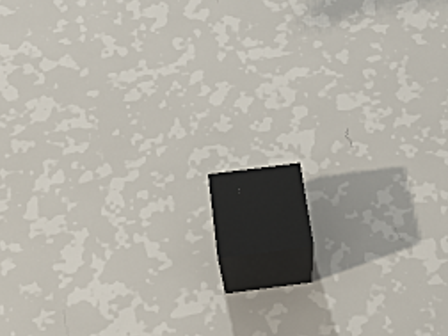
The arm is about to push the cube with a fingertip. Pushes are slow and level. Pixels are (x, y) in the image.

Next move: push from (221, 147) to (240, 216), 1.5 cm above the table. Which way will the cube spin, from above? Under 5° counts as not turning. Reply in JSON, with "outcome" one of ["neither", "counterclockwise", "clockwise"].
{"outcome": "counterclockwise"}
